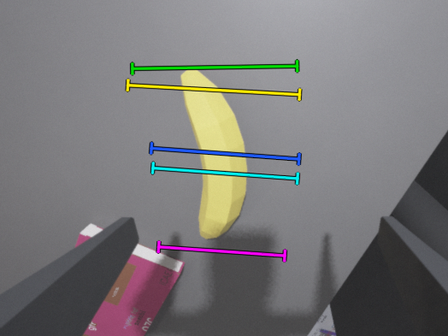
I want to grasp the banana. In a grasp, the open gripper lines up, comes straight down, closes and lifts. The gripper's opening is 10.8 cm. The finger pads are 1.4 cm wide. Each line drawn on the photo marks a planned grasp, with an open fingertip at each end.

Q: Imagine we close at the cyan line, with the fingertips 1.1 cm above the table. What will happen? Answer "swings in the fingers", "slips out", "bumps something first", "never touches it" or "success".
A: success
